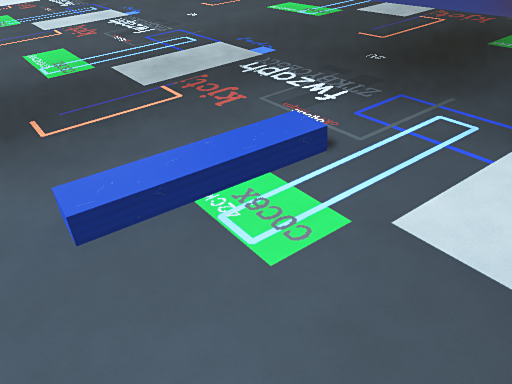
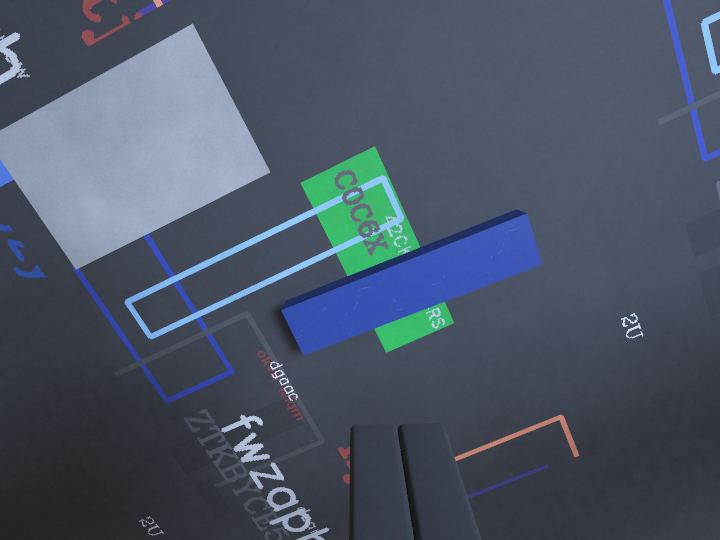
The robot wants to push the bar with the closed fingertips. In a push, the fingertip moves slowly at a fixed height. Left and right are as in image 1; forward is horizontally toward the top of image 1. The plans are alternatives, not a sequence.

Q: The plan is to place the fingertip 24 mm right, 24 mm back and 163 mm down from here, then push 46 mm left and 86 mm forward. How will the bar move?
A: It slides, and turns counterclockwise by about 45° (seen from above).

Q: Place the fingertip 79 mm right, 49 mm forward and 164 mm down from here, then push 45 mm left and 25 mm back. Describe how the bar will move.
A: It slides along with almost no turn.

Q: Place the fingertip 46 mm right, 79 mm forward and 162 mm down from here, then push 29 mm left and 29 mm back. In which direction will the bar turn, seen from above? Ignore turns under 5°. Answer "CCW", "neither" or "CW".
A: neither

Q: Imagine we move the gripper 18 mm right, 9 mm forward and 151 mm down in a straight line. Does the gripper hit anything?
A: No.

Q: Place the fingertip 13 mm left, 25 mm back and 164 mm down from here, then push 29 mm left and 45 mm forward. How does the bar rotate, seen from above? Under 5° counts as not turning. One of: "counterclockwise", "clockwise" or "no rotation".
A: clockwise

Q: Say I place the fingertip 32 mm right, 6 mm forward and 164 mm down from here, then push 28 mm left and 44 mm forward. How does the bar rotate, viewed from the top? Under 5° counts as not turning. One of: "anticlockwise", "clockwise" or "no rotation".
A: anticlockwise

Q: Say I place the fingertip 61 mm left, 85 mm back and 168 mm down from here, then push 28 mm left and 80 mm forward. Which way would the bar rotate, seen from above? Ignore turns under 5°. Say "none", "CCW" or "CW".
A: CW

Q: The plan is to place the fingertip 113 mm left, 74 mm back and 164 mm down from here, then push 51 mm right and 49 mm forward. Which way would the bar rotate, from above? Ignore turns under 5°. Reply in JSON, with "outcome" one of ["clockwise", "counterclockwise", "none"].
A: {"outcome": "none"}

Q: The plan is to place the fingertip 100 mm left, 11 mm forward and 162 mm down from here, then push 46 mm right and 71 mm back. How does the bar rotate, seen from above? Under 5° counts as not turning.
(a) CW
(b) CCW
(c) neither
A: b

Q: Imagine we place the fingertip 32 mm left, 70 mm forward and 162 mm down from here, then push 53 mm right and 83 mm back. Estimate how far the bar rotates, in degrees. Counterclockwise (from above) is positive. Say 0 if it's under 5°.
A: -44

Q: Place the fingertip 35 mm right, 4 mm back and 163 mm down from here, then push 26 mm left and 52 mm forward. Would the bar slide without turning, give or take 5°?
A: No.

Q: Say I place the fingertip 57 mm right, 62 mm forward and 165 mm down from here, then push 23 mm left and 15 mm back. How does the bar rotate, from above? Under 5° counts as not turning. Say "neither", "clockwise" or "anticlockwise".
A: neither

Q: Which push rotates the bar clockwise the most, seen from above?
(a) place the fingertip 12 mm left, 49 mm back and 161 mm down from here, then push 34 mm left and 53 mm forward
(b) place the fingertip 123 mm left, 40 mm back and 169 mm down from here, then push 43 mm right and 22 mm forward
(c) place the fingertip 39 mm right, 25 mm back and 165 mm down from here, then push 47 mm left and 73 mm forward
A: (a)
